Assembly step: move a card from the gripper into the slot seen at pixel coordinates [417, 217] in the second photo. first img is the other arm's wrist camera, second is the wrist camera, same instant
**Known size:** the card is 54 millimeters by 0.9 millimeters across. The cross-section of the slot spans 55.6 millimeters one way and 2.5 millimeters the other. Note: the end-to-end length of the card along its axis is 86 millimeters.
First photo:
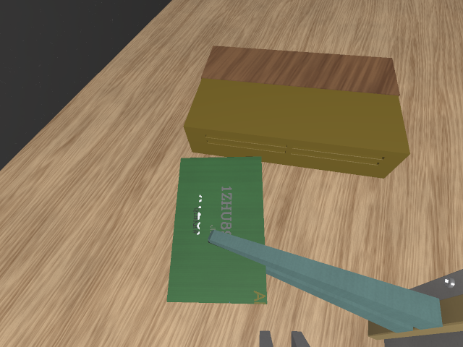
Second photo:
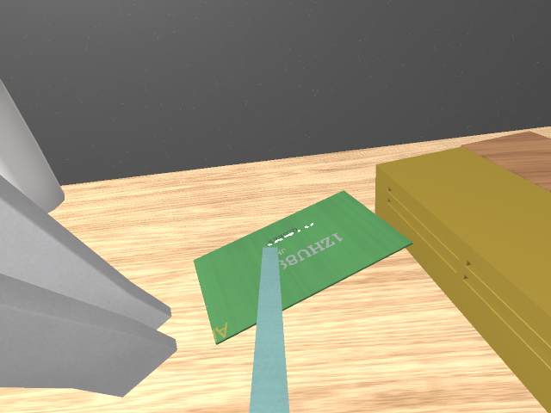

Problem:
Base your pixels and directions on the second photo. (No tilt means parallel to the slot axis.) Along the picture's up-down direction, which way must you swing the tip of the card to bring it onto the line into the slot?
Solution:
Downward
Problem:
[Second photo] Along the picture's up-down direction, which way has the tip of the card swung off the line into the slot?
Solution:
Upward
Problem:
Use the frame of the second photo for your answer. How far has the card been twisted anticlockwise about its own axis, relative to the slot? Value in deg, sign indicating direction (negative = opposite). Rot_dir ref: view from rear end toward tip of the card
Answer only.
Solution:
0
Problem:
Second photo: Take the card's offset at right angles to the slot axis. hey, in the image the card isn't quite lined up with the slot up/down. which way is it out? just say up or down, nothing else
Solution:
up
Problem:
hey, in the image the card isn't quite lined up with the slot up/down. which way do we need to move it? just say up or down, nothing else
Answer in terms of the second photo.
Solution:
down
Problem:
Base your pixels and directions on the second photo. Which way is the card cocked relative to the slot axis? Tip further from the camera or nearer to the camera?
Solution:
Further
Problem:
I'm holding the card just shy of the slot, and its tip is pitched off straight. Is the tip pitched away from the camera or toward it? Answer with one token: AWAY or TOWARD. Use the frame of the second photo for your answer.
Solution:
AWAY
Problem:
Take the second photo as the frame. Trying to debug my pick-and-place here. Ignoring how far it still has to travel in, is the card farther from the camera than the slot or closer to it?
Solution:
Farther
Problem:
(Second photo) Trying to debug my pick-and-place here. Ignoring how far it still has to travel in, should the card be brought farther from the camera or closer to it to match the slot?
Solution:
Closer
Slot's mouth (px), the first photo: [245, 141]
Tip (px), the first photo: [220, 157]
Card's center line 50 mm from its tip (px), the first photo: [218, 234]
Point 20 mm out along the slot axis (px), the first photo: [239, 166]
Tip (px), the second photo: [373, 213]
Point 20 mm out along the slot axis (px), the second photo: [373, 227]
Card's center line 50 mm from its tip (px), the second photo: [278, 259]
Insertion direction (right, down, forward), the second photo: [0.97, -0.21, 0.09]
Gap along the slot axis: 13.6 mm
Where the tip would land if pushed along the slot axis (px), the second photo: [401, 207]
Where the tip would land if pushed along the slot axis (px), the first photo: [224, 141]
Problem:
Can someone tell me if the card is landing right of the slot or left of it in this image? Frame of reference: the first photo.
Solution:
It's landing left of it.
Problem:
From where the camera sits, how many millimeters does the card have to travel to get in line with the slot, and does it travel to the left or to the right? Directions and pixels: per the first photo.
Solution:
13.4 mm, to the right
